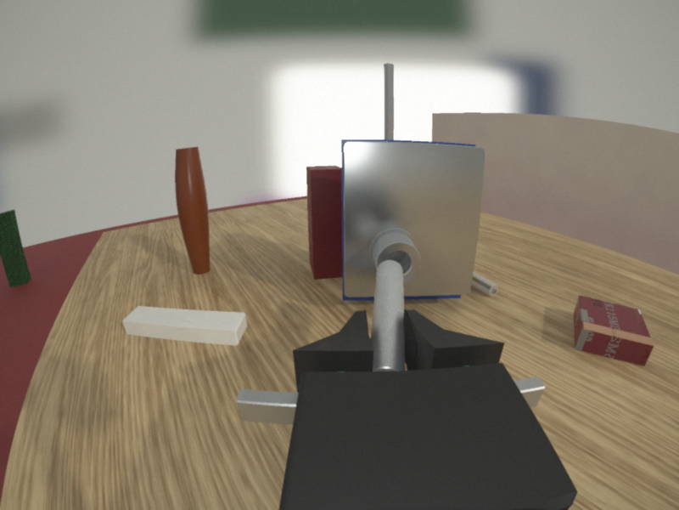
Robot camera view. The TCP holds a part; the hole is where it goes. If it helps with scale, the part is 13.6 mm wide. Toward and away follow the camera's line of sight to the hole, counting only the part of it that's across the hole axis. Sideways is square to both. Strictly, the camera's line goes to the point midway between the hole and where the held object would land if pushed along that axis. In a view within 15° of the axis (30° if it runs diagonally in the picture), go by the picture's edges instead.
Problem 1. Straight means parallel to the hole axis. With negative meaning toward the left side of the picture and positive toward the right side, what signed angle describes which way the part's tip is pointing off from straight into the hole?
+10°
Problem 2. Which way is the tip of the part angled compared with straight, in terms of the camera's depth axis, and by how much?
Toward the camera, 6°
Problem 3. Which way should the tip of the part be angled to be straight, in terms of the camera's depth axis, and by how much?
Away from the camera, 6°
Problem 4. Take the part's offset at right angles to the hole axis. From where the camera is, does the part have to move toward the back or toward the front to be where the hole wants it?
back
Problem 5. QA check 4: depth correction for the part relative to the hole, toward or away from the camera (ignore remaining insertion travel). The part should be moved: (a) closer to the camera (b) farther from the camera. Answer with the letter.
b
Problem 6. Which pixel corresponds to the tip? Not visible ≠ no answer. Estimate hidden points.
(389, 271)
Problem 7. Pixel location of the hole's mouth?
(398, 264)
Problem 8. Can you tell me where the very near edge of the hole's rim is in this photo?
(394, 253)
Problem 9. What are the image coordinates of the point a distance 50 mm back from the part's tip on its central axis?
(387, 338)
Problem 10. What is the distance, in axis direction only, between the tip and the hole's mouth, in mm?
10 mm
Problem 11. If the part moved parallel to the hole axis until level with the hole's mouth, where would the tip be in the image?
(387, 264)
